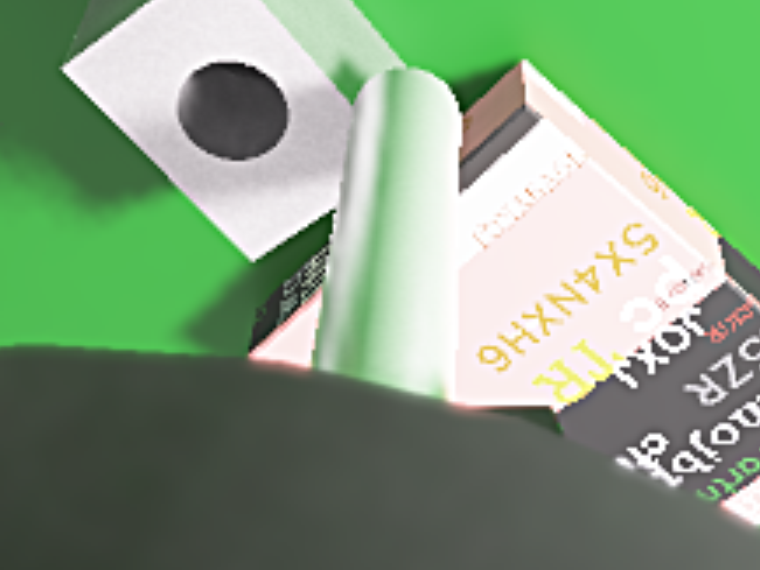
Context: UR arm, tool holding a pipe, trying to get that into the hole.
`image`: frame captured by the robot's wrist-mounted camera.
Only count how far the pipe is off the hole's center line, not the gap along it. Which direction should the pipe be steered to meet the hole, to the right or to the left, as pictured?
It should be steered to the left.
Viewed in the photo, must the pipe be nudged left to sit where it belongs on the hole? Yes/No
Yes
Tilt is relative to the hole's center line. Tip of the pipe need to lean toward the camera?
Yes
